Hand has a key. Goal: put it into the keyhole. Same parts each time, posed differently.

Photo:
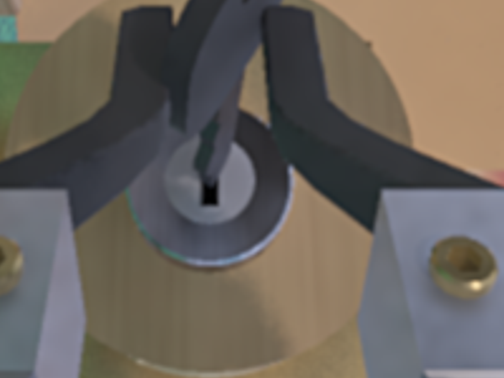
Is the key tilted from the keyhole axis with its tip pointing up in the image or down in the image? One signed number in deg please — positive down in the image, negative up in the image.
10
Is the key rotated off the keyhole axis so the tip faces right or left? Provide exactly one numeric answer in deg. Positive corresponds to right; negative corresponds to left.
-3
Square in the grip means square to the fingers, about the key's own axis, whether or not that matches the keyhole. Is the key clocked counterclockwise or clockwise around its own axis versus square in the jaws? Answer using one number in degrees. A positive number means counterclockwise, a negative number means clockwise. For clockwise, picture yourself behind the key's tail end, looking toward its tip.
-31

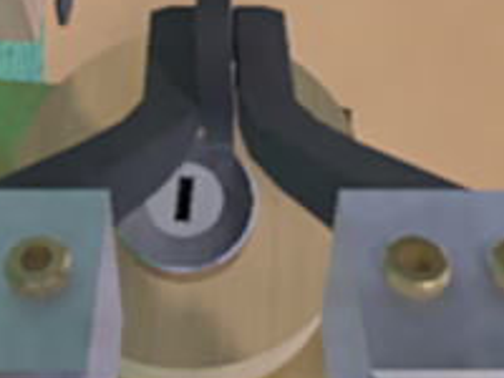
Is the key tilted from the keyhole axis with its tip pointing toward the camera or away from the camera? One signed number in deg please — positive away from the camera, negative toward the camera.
2
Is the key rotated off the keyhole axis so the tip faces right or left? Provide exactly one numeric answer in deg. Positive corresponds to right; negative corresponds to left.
3
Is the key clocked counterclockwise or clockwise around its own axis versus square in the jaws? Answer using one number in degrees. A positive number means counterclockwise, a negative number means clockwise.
0

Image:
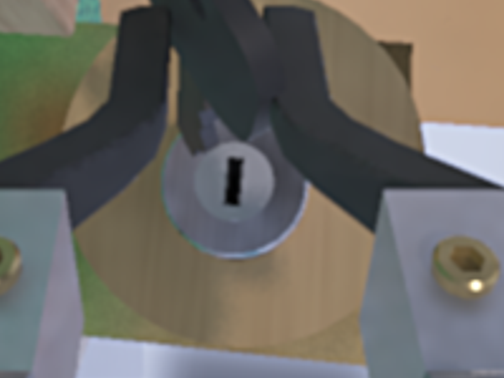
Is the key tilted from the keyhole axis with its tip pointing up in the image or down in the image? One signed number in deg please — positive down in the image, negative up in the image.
7
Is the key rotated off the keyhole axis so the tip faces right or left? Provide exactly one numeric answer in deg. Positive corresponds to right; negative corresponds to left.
-7
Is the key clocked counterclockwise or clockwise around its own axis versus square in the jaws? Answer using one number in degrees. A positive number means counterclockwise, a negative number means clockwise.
31

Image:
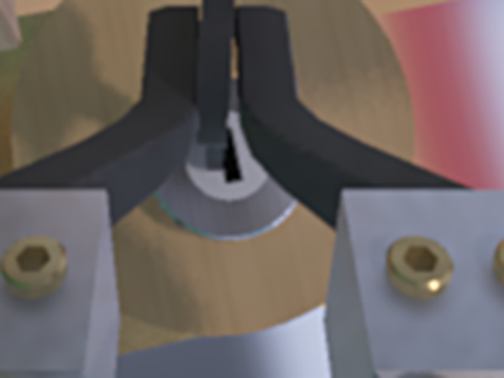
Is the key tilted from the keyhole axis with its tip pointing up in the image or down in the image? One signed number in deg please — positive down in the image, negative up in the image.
15
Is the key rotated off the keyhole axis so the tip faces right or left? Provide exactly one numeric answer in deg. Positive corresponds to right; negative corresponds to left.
4
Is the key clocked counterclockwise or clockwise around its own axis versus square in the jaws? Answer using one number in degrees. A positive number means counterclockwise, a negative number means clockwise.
-4

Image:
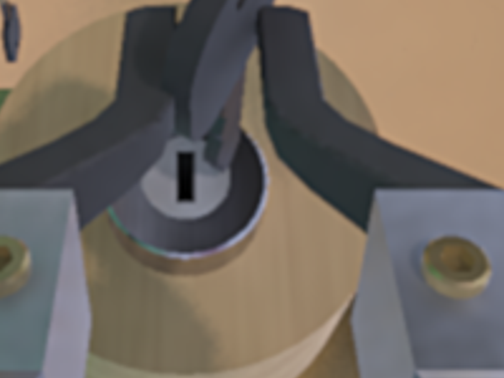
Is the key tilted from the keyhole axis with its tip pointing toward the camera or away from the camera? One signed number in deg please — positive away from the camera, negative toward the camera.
5
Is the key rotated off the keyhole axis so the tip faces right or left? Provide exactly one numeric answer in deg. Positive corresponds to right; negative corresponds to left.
1
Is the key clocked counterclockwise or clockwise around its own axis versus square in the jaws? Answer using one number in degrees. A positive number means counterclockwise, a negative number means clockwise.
-27

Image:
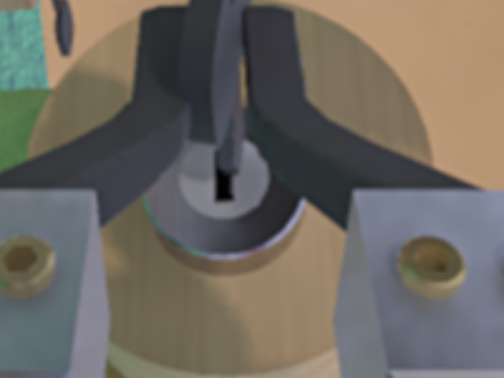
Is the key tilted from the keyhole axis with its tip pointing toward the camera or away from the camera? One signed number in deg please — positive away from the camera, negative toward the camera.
2
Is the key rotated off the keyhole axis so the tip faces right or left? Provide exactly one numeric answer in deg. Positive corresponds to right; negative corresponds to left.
0
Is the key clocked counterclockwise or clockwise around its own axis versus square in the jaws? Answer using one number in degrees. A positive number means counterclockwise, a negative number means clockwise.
-11

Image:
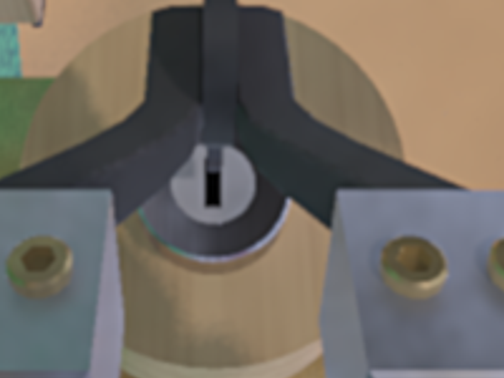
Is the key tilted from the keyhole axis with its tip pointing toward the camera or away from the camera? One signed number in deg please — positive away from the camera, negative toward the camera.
0
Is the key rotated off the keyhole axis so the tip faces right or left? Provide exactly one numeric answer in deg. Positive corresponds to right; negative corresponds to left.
0
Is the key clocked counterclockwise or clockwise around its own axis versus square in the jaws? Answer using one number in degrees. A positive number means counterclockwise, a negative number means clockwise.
0

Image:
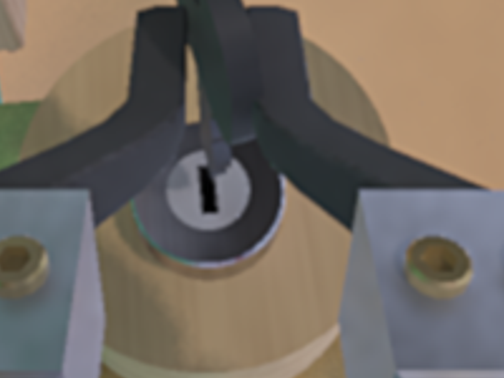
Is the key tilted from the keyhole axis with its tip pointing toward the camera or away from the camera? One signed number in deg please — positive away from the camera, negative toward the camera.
-1
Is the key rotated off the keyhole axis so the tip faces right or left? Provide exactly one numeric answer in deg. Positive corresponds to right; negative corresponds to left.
1
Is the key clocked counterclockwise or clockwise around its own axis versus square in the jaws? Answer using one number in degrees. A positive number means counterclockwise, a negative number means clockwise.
17
